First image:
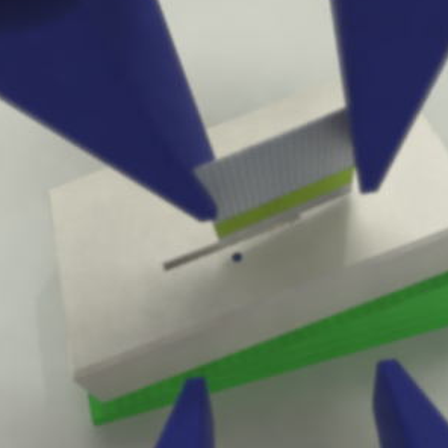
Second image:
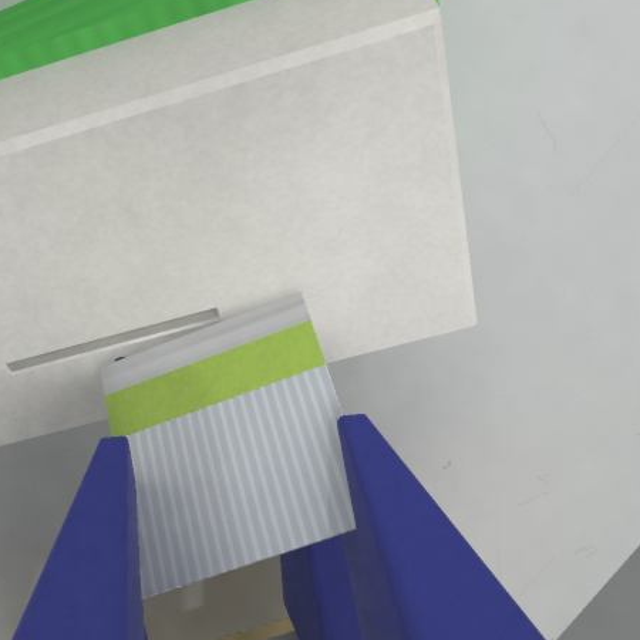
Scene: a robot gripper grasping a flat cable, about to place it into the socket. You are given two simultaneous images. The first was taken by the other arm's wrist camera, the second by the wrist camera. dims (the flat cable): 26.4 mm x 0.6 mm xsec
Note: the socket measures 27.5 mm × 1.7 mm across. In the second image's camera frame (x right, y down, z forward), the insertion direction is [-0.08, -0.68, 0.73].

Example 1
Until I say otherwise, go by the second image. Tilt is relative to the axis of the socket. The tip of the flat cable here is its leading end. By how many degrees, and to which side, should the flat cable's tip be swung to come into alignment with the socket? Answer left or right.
8 degrees, right
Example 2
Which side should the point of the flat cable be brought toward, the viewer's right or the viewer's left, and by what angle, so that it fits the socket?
The viewer's right, 8°
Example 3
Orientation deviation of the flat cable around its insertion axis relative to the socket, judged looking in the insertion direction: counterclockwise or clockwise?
counterclockwise
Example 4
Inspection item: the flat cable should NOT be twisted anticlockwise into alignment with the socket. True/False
True
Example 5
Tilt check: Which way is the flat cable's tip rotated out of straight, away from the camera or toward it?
The tip is rotated 11° toward the camera.
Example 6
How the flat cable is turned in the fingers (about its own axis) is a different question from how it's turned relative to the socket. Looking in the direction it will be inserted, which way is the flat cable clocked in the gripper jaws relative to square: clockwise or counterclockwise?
Counterclockwise
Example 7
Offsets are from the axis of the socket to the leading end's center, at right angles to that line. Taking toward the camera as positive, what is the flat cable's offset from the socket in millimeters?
2.5 mm
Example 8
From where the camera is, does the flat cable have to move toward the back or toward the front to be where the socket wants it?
back
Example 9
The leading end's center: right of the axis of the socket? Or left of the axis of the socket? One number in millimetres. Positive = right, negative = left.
10.8
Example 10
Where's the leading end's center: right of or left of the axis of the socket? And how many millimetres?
Right, 10.8 mm
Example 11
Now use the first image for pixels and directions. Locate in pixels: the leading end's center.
[286, 218]
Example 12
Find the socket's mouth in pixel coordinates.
[231, 241]
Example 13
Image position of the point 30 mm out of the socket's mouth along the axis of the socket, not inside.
[179, 132]
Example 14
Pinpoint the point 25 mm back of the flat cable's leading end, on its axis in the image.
[279, 147]
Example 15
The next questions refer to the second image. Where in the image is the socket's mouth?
[111, 342]
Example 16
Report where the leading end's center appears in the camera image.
[199, 331]
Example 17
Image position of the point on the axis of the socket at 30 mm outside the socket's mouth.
[112, 566]
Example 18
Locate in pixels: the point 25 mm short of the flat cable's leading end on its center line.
[248, 529]
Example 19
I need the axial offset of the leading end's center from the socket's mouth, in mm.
1.4 mm
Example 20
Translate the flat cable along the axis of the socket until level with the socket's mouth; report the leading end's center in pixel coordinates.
[198, 322]
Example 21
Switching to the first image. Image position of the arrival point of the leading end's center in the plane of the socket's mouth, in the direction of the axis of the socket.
[287, 222]
